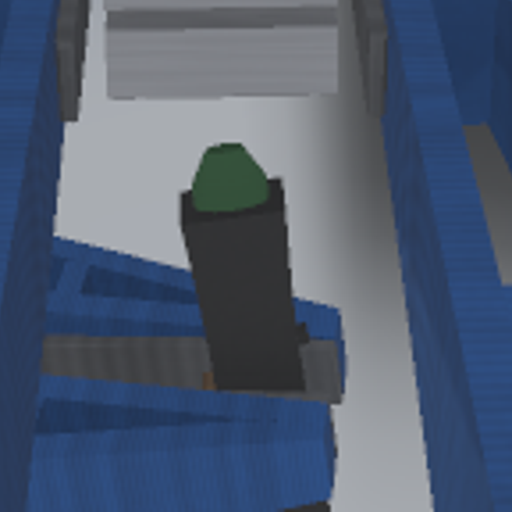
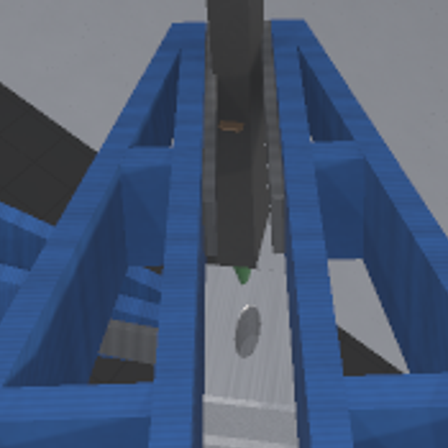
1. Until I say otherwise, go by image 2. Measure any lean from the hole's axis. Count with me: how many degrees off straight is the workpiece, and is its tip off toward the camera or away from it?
7 degrees, toward the camera.

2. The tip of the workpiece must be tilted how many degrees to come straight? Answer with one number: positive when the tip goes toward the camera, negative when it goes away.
-7°

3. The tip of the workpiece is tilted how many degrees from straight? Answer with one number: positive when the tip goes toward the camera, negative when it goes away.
+7°

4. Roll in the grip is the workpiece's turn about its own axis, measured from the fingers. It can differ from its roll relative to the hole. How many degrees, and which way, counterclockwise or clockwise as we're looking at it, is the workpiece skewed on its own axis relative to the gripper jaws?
12 degrees clockwise

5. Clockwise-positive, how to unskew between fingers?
-12°

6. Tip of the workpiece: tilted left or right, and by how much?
Left by 2°

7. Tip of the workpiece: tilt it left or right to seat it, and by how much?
Right by 2°
